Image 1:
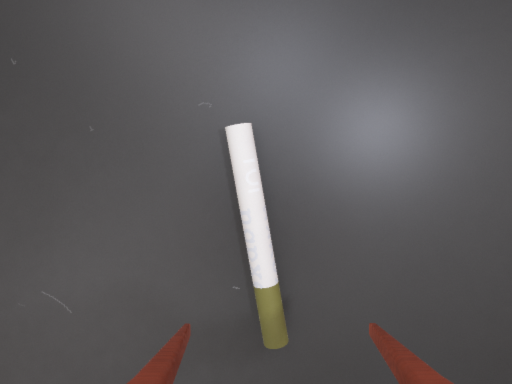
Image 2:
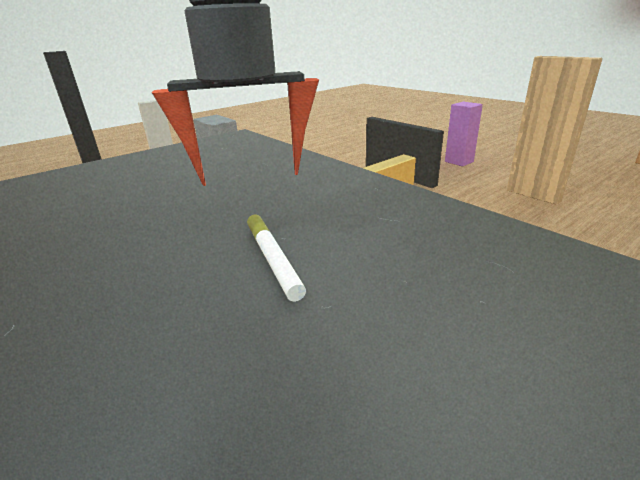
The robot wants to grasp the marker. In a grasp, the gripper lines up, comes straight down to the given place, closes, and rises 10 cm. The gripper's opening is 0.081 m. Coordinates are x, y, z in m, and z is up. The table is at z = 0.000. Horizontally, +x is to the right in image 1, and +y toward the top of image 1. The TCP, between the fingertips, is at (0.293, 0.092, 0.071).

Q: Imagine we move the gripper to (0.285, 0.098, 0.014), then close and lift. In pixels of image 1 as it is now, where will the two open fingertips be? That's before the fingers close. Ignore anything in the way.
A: (194, 273) and (326, 273)

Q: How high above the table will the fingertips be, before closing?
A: 0.014 m

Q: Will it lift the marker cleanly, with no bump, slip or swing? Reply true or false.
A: false

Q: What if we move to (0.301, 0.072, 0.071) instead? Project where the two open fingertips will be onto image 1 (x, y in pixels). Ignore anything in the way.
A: (209, 371) and (386, 370)

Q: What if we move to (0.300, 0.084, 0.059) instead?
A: (210, 334) and (375, 333)

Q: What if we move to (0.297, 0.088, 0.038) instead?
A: (210, 306) and (357, 306)

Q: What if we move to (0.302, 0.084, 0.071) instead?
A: (209, 346) and (387, 345)

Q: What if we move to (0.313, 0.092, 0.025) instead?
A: (239, 290) and (378, 289)

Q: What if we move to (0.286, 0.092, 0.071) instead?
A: (176, 330) and (354, 329)
